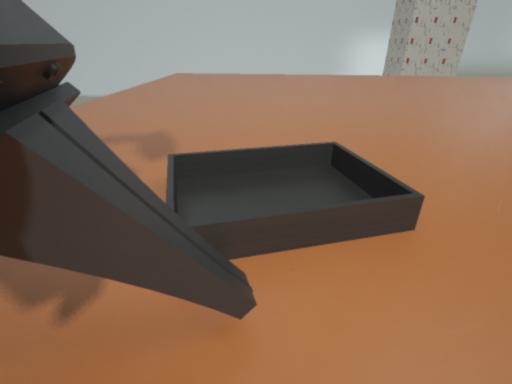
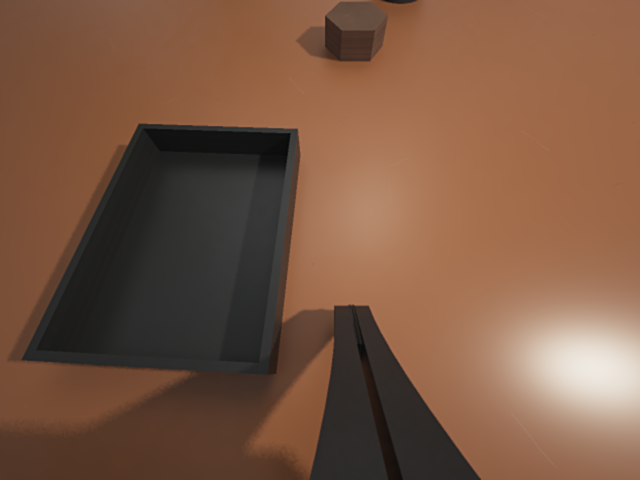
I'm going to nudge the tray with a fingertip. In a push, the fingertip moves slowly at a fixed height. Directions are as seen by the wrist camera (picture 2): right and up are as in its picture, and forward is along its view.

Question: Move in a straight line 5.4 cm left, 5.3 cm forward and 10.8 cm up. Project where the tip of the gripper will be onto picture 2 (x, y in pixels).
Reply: (261, 131)

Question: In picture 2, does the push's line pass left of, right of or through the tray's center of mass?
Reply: Right of it

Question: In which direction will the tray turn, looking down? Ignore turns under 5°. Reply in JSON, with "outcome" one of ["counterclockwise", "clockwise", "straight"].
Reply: {"outcome": "counterclockwise"}
